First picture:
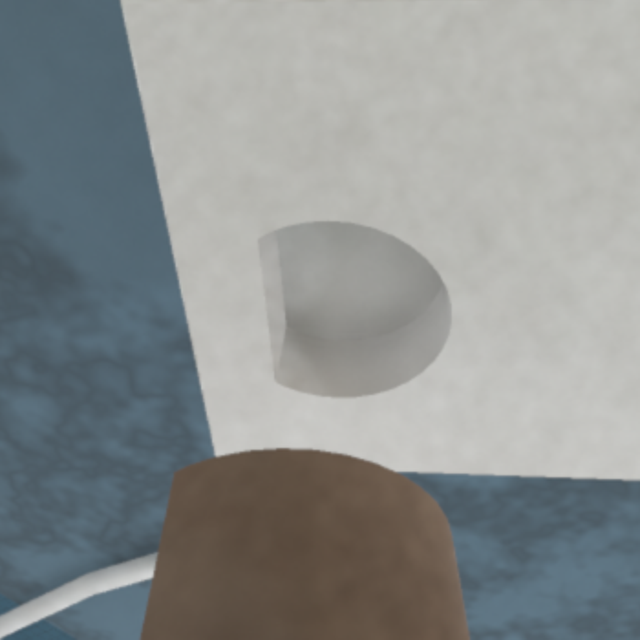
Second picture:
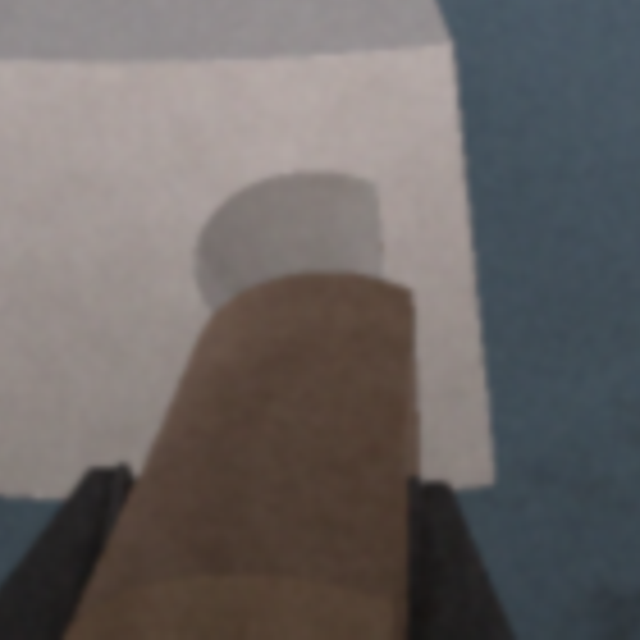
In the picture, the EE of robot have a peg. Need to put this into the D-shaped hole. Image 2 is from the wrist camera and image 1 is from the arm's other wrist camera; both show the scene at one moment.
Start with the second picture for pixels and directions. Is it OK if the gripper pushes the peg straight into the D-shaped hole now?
Not yet. Swing the peg's tail end 5° to the right, pivoting on its tip. Roll it 3° anticlockwise, as seen from its tail end. Move the peg 1.6 mm to the left. Then guide it straight in.
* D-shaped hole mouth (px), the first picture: [333, 317]
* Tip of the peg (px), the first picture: [286, 555]
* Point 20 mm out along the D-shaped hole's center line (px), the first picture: [316, 471]
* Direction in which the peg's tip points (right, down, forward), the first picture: [-0.03, -0.54, 0.84]
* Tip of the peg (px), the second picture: [334, 379]
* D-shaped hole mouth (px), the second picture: [315, 268]
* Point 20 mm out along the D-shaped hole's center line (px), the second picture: [316, 344]
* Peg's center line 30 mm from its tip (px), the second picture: [302, 550]
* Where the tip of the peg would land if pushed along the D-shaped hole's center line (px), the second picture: [330, 268]
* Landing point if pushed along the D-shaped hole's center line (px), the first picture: [319, 316]
